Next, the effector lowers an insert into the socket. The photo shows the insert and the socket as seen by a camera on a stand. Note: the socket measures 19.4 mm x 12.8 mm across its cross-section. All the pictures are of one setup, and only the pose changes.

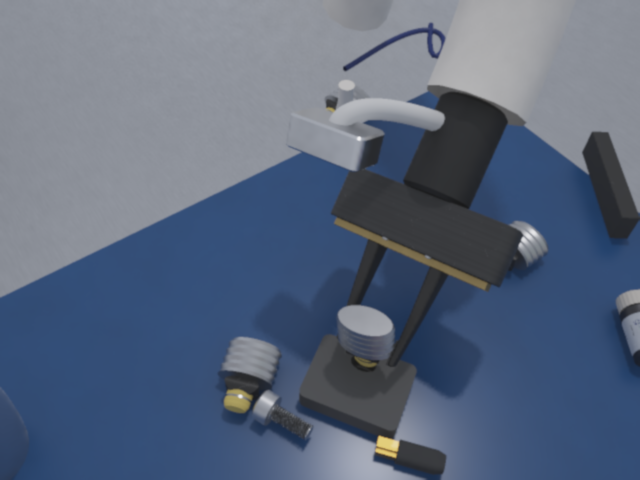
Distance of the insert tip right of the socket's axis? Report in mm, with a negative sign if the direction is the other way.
1.8
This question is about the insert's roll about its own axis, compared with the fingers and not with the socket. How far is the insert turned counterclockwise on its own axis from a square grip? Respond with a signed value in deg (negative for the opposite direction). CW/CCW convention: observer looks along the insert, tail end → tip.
10
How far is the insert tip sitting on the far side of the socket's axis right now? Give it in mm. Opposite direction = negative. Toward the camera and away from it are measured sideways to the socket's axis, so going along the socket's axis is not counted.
1.0
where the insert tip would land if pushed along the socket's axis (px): [366, 362]

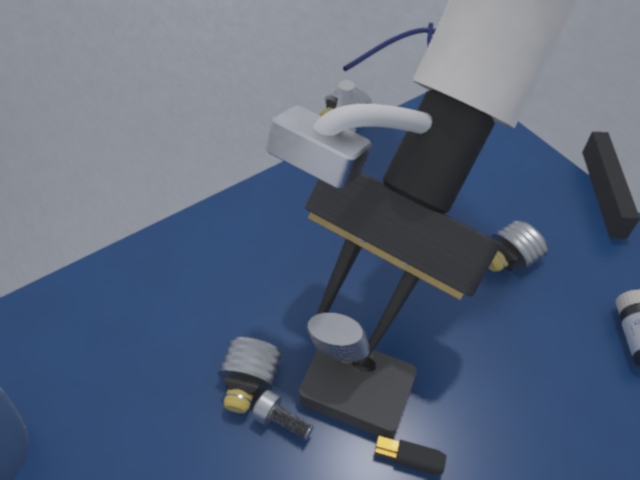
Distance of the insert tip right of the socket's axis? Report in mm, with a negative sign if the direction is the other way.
-13.7
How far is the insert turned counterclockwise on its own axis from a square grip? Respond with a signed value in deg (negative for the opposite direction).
13
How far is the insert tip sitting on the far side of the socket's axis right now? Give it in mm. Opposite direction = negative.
1.5
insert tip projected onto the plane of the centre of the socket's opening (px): [346, 358]

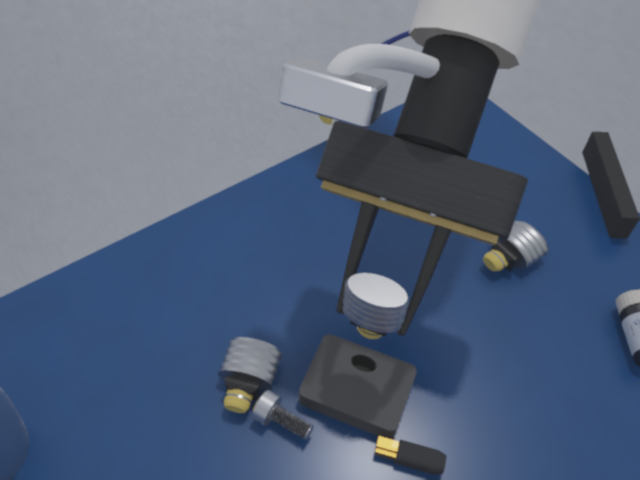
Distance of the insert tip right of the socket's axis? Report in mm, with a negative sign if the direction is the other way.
0.0
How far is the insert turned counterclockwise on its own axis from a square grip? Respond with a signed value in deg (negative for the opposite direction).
0
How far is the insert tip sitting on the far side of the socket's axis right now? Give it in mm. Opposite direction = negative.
0.0
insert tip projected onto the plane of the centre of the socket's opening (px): [363, 363]

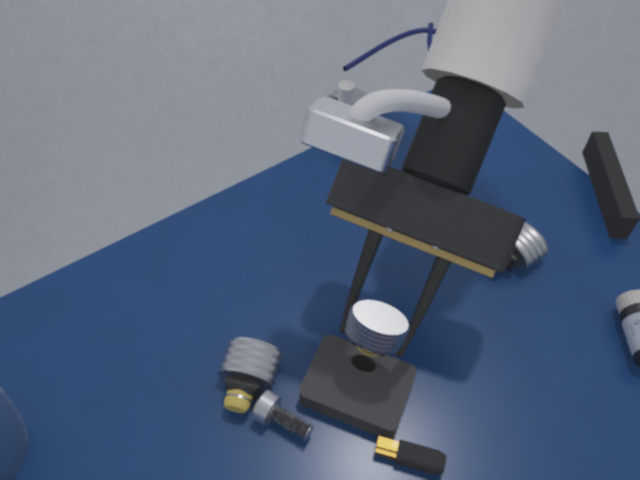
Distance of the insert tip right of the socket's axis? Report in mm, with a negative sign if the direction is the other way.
1.2
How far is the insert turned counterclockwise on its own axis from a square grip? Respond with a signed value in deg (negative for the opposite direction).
1
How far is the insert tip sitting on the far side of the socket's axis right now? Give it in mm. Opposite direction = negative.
5.7
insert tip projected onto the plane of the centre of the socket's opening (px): [366, 356]

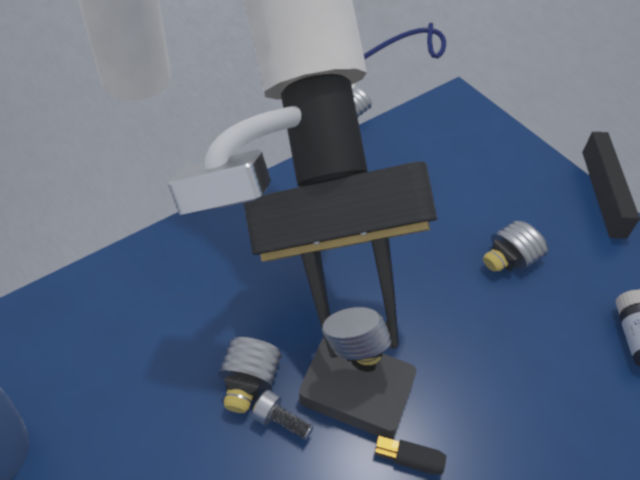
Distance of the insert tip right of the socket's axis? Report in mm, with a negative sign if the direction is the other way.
3.9
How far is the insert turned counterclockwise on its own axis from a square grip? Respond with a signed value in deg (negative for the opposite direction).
0
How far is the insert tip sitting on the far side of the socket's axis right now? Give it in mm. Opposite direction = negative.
-4.2
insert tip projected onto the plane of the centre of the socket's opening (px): [367, 369]

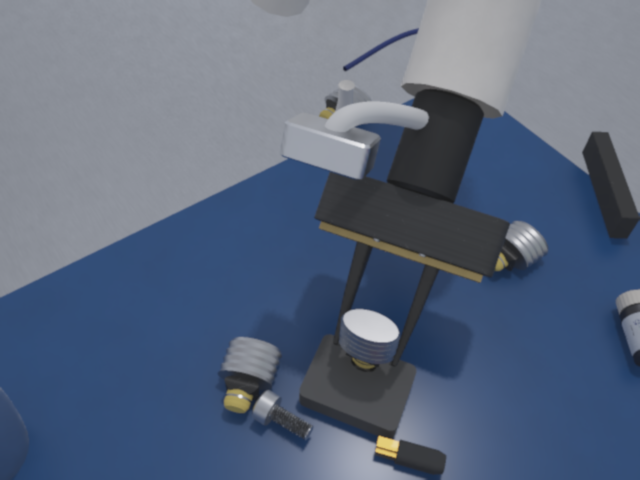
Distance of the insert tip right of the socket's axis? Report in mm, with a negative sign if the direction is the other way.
0.0
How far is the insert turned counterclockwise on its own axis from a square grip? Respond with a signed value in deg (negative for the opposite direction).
0
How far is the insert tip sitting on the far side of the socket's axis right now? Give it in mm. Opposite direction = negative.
0.0
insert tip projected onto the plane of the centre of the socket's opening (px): [363, 363]

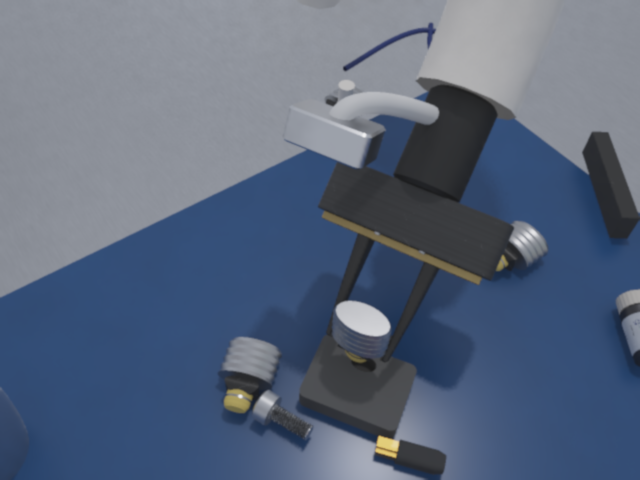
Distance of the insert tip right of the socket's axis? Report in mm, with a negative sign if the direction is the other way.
-6.2
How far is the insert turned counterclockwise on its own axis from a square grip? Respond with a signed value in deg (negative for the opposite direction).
0
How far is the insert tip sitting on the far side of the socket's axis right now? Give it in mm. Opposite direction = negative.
0.8
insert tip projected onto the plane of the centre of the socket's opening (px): [355, 360]

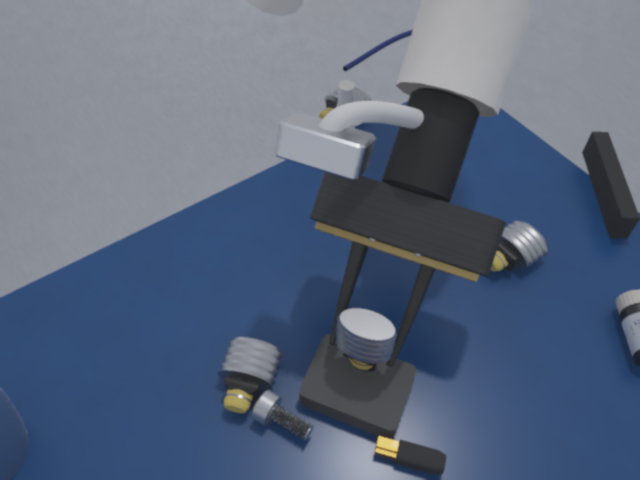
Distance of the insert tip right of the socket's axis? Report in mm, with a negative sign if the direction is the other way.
-1.7
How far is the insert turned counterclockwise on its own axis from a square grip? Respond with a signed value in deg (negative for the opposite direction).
0
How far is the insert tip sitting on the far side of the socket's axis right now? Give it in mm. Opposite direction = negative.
-1.9
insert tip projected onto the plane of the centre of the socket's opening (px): [361, 364]
